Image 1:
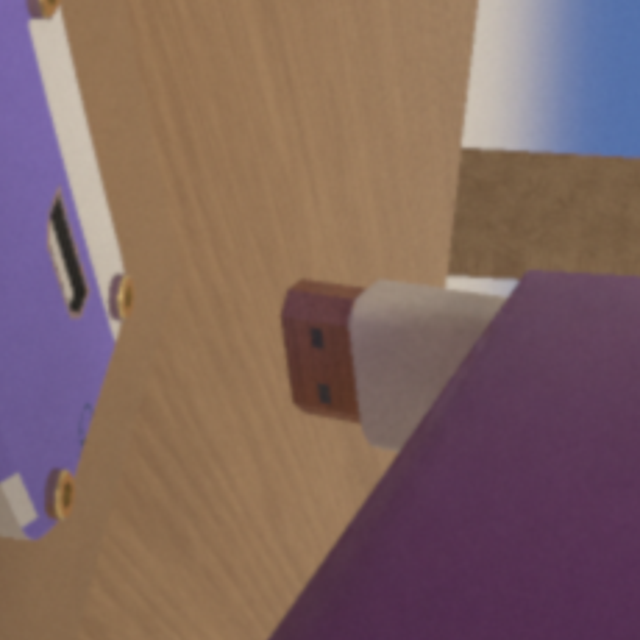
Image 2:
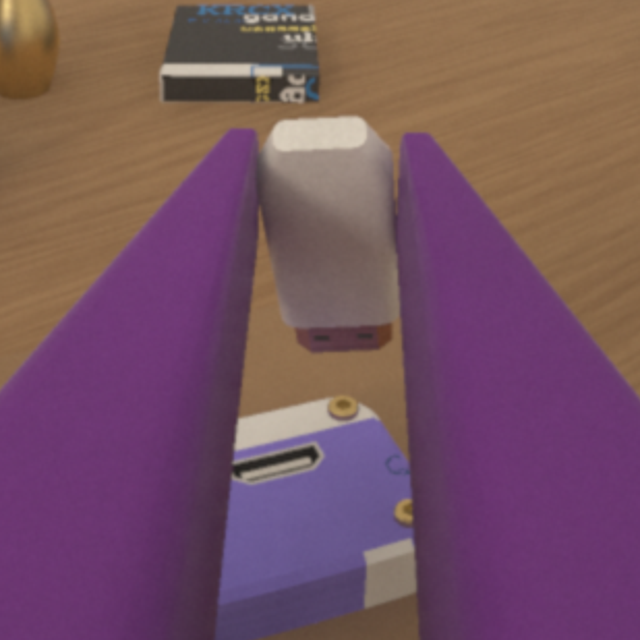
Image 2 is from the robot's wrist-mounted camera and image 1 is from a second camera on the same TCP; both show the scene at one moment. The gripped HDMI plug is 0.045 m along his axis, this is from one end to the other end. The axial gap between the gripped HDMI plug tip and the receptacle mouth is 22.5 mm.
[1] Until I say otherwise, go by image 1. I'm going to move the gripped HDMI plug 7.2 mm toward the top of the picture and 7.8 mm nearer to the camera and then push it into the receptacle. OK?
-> No. Tilt the gripped HDMI plug's back end 4 deg toward the top of the picture and 21 deg further from the camera, pivoting on its tip. Roll it 23 deg anticlockwise, as seen from its back end. Then make that move, and slide it straight in.
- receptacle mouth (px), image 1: x=66, y=261
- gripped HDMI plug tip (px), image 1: x=296, y=350
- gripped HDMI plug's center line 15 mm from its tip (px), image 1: x=427, y=372
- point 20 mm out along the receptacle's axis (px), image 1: x=260, y=274
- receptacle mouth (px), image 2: x=276, y=464
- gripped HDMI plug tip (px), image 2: x=345, y=339
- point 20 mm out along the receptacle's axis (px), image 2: x=275, y=366
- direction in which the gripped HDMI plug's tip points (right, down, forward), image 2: [0.08, 0.73, 0.68]
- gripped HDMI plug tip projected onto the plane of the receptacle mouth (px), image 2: x=340, y=450
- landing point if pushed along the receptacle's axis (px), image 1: x=86, y=334
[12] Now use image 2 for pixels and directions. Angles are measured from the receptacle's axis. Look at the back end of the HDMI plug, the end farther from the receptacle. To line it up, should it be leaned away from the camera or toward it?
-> Away
